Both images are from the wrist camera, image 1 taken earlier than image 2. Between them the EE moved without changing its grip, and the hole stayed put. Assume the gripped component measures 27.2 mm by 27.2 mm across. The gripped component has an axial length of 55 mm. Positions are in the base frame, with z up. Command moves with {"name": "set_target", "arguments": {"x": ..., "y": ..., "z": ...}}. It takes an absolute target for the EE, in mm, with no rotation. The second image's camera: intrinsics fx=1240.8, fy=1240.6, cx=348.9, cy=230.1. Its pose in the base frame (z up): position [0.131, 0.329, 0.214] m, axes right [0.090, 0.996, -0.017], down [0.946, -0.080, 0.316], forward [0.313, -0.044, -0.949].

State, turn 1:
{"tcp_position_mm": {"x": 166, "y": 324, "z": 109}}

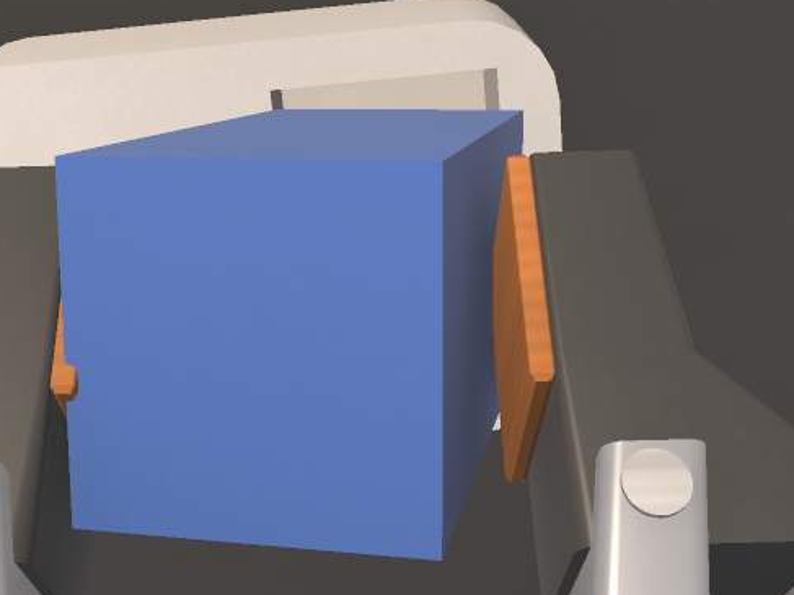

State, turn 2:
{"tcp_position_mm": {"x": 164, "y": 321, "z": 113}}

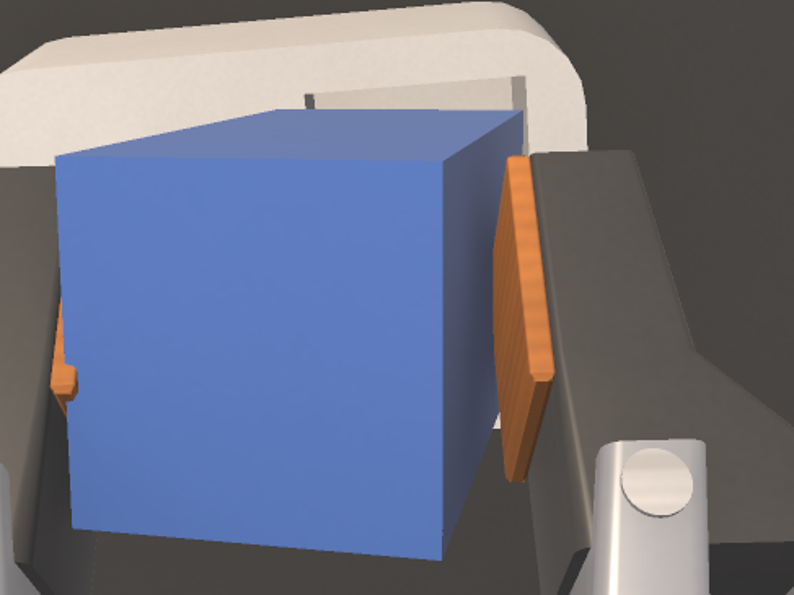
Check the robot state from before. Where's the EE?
{"x": 164, "y": 321, "z": 113}

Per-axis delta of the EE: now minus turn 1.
{"x": -2, "y": -3, "z": 4}
